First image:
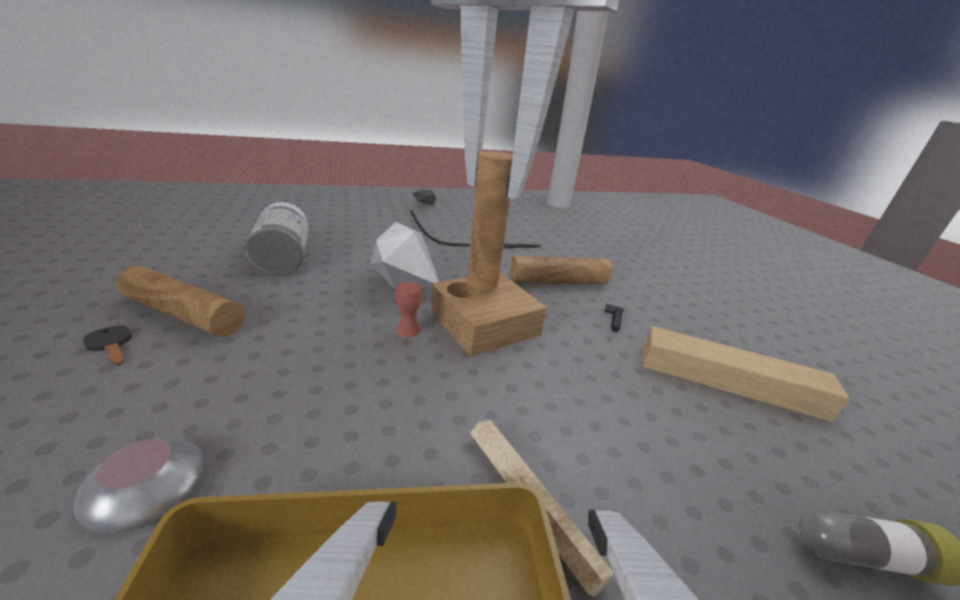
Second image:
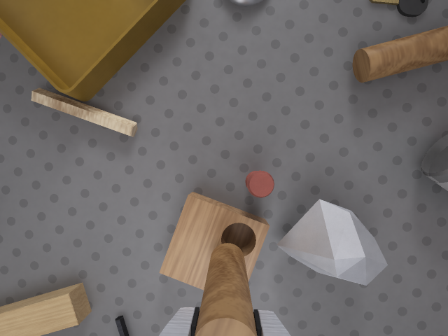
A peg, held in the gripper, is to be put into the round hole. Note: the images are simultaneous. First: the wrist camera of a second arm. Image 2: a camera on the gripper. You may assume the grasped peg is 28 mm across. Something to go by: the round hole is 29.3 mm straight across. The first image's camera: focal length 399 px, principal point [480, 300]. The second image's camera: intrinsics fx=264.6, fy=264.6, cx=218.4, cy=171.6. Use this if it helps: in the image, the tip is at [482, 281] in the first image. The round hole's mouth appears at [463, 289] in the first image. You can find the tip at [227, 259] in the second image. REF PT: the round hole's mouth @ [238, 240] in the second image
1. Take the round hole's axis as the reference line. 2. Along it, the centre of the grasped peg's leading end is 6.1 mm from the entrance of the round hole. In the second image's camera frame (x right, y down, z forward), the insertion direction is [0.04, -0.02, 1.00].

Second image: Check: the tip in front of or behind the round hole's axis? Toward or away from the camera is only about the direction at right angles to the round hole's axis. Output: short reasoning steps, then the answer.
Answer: The second image: tip at [227, 259], round hole at [238, 240]
The first image: tip at [482, 281], round hole at [463, 289]
Let g be the gap along the axis, d the offset away from the second image's camera, and s the offset to the right in the second image
s ≈ -9.9 mm
In the second image it looks 14.7 mm out along the axis: 0.27 g + 0.96 d + 0.08 s = 14.7
In the first image it looks 8.3 mm out along the axis: 0.88 g + 0.39 d + 0.28 s = 8.3
Solving: g = 6.2 mm, d = 14.4 mm
Answer: behind

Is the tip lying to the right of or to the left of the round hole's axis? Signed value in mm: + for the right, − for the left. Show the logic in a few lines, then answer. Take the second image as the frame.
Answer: Tip at [227, 259], round hole at [238, 240]
Gap along the axis ≈ 6.1 mm
Pushed straight in, it lands at [227, 257]
Its miss has a component of 11.8 px to the left
Scale that way ≈ 1.19 px/mm
Offset = 11.8 / 1.19 = 9.9 mm
Answer: -9.9

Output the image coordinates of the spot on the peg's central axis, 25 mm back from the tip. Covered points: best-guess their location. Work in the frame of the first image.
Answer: [485, 255]

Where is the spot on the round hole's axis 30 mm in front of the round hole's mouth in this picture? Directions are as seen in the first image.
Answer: [466, 258]

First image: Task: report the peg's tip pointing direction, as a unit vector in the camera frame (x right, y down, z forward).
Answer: [-0.10, 0.86, 0.50]

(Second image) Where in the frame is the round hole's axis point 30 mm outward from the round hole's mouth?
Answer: [240, 251]

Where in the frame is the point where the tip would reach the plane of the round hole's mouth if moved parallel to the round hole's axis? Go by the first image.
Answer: [482, 288]
